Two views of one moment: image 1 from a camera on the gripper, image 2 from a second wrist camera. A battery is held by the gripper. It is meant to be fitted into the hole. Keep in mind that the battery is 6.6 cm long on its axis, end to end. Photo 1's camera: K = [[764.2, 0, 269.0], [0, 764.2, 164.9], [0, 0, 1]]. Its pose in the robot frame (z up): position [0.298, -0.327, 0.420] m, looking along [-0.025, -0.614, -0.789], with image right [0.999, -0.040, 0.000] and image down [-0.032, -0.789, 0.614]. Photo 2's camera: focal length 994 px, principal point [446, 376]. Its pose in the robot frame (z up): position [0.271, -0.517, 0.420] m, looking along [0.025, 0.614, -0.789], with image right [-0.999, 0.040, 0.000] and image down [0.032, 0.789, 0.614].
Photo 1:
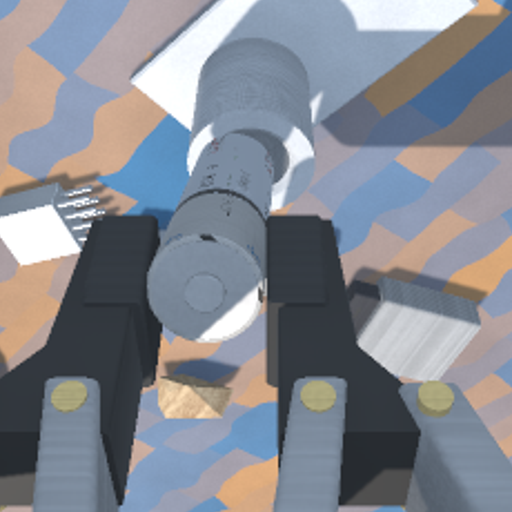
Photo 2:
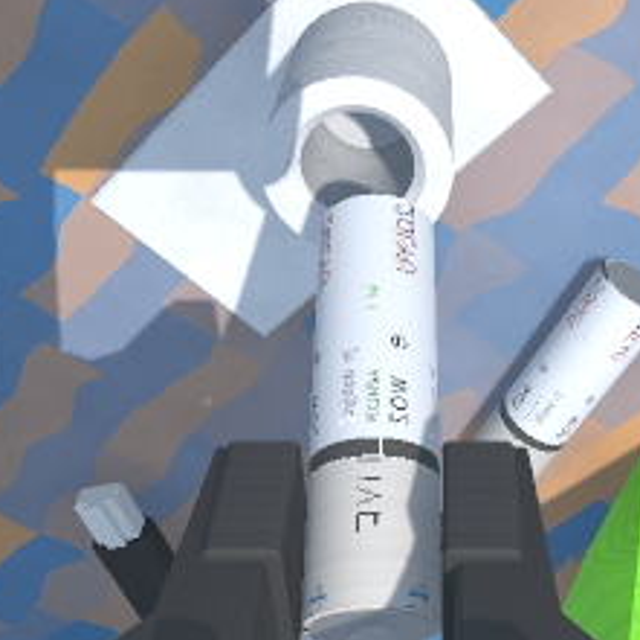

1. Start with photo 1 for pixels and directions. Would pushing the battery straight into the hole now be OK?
Not yet. Swing the battery's tail end 3 degrees right and 22 degrees to the far side, pivoting on its leading end. Shift the battery 4 mm right and 5 mm to the far side. Then slide it straight in.
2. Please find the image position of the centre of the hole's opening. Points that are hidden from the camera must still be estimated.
[251, 165]
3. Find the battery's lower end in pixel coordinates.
[234, 171]
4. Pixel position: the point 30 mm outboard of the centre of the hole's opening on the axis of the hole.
[248, 249]
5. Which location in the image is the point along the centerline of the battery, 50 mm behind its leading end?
[214, 253]
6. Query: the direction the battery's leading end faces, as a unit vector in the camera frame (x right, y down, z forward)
[0.03, -0.28, 0.96]
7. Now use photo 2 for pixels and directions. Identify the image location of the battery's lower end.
[376, 229]
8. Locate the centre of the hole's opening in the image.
[356, 171]
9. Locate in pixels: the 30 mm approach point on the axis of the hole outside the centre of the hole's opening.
[341, 267]
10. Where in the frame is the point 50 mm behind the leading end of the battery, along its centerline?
[373, 521]
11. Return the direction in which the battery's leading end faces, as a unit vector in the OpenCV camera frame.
[-0.03, -0.86, 0.50]
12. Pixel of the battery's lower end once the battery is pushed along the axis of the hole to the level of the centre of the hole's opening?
[379, 201]
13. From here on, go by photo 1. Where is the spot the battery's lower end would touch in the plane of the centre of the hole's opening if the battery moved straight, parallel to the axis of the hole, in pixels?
[236, 147]
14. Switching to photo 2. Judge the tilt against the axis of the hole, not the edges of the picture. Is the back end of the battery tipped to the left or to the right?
right
